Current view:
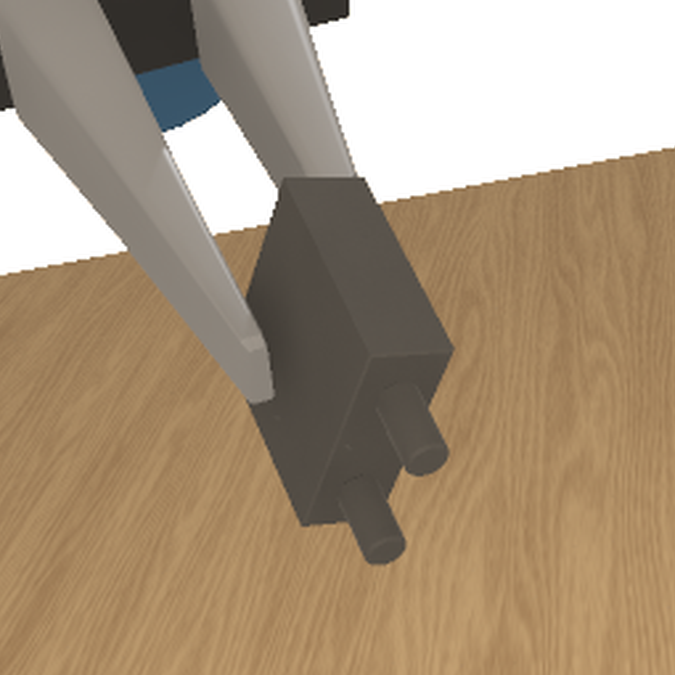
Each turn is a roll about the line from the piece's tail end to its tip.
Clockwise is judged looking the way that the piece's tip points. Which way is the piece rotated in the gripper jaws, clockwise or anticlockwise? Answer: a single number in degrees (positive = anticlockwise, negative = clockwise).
19
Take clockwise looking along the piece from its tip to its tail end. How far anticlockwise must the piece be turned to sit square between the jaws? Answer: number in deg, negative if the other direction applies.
19
